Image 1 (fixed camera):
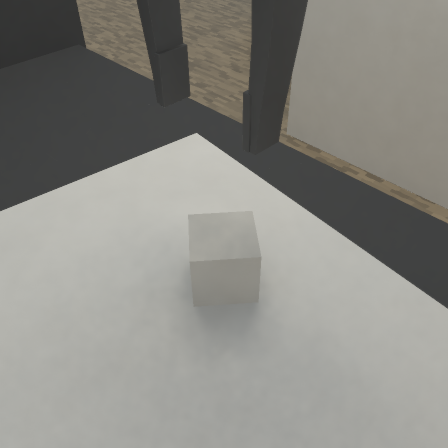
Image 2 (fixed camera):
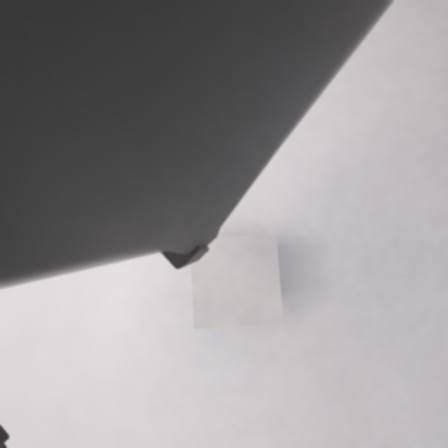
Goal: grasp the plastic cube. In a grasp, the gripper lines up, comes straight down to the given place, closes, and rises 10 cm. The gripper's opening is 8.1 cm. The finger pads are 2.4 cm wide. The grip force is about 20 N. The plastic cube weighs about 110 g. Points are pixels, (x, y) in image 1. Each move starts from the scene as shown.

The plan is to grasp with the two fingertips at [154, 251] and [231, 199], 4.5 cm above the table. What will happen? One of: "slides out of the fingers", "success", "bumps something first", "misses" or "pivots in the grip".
slides out of the fingers

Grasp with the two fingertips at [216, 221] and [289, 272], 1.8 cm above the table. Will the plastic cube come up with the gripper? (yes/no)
no

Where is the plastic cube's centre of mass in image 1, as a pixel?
[223, 258]

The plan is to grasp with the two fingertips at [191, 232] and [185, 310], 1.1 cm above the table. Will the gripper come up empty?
No.

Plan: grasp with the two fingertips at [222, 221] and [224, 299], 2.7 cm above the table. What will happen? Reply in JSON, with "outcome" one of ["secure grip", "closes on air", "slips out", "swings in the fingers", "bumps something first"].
{"outcome": "secure grip"}

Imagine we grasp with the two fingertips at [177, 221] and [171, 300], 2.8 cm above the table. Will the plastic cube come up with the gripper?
No

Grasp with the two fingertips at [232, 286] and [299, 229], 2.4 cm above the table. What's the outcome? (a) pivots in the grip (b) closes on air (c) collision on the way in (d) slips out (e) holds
c

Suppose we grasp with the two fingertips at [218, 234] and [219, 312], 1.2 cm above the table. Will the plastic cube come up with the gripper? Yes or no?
Yes

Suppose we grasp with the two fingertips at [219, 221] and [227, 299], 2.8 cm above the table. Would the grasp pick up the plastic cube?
Yes

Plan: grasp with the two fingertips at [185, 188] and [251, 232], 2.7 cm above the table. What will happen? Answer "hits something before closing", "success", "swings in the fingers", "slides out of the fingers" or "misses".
hits something before closing

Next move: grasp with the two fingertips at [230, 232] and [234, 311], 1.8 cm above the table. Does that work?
Yes.

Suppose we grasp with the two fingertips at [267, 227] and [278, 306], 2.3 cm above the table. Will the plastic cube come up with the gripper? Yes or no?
No
